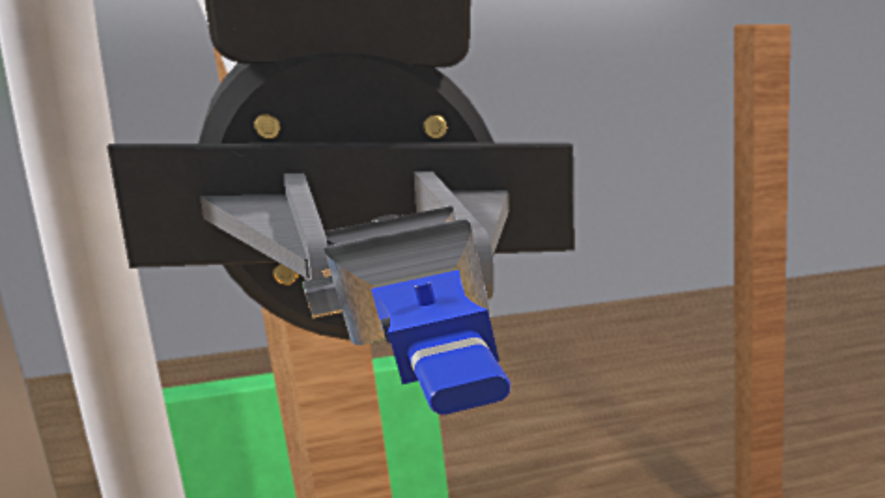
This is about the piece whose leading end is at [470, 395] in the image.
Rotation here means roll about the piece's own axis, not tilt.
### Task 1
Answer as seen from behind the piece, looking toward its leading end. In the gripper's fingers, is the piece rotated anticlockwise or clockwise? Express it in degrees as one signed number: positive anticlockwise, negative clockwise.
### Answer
-10
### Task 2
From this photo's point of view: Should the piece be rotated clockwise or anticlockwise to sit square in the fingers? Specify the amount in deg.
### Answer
clockwise, 10 deg
